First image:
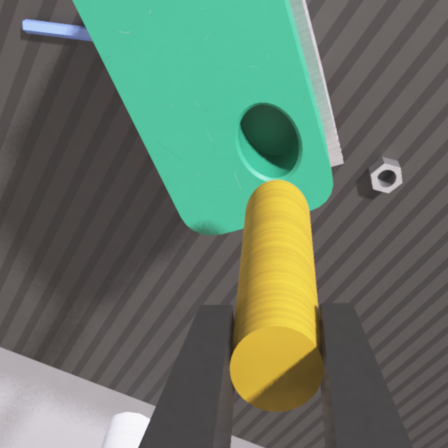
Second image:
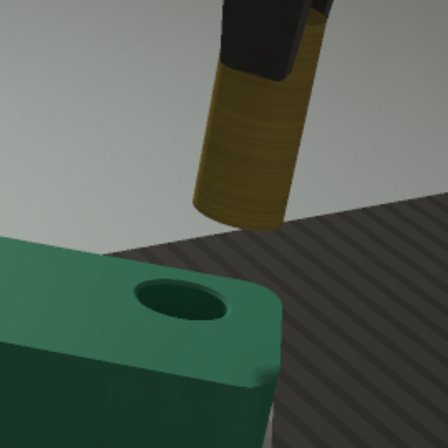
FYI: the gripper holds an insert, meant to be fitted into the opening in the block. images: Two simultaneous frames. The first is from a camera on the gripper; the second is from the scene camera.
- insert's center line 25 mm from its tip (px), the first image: (277, 274)
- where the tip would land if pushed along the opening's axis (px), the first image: (277, 171)
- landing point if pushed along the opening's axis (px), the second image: (218, 306)

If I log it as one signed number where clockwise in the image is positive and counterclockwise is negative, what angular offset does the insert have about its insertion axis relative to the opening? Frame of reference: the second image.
16°

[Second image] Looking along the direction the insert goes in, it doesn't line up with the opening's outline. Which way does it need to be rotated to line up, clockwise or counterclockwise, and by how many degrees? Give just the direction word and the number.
counterclockwise 16
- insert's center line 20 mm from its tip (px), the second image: (251, 141)
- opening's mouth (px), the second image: (182, 299)

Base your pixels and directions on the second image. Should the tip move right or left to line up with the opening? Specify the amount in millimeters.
10 mm left

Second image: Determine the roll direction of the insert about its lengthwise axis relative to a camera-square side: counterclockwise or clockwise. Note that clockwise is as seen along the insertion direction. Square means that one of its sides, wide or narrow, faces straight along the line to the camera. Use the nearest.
clockwise
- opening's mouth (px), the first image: (268, 144)
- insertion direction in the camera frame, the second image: [-0.13, 0.88, 0.45]
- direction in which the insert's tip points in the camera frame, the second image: [-0.13, 0.88, 0.45]
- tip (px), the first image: (277, 219)
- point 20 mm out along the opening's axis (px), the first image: (267, 174)
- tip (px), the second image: (237, 211)

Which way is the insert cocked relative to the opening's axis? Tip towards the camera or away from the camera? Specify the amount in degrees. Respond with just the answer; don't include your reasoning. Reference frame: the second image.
0°

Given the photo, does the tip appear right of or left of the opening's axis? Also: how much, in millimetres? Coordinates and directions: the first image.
3 mm right
